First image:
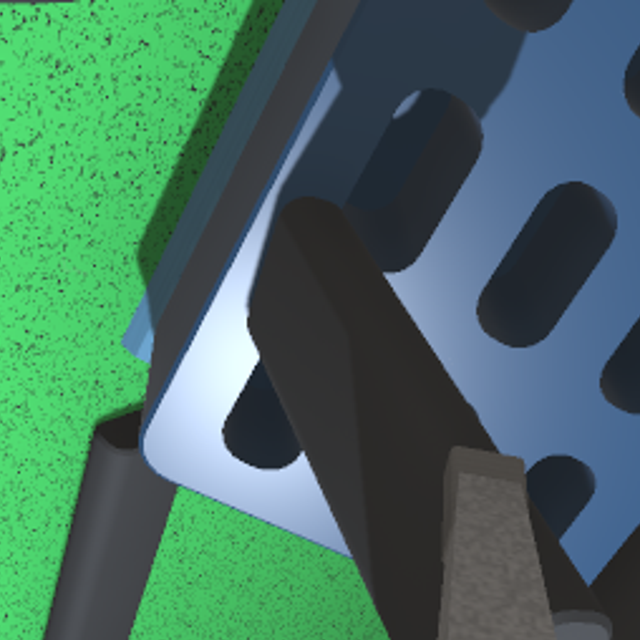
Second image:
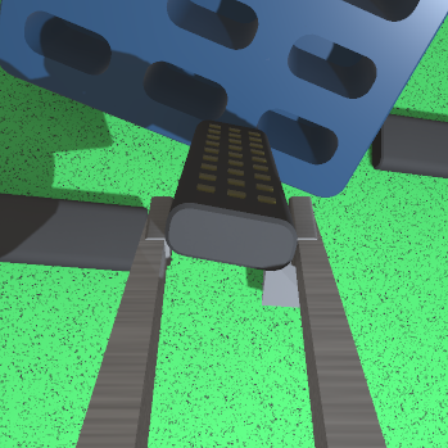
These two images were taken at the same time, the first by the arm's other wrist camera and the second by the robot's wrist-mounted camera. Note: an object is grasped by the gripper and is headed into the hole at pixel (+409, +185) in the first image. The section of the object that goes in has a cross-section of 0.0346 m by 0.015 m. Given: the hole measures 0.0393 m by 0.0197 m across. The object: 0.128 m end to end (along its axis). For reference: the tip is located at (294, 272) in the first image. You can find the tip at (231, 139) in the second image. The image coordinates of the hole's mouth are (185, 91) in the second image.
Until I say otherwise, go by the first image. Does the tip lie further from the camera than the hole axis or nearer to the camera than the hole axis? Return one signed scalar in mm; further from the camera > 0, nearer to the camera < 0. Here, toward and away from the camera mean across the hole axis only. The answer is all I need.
+11.9
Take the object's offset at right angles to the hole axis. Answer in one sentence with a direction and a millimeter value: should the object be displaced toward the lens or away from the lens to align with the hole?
It should be displaced 11.9 mm toward the lens.
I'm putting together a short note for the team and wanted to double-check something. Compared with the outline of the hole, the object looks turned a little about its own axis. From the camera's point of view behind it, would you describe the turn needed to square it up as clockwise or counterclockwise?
Clockwise
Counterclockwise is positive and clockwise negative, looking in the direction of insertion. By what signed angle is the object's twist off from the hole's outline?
+11°
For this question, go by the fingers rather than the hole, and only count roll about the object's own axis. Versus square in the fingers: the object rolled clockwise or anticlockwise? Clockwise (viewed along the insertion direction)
Clockwise
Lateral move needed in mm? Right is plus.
27.9 mm
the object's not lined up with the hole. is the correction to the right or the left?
to the right
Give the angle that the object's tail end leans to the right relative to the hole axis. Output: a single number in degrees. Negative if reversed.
+11
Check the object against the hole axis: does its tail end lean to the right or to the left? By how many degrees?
11° right
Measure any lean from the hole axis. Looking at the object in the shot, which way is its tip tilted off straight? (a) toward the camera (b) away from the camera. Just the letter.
a
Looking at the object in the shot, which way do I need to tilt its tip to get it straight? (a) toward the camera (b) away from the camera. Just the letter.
b
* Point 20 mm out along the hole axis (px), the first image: (420, 216)
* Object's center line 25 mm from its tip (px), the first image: (326, 332)
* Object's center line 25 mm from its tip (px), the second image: (231, 151)
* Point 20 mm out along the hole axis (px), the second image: (177, 108)
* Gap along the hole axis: 2.4 mm
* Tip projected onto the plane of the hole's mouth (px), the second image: (231, 137)
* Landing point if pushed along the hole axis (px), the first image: (293, 268)
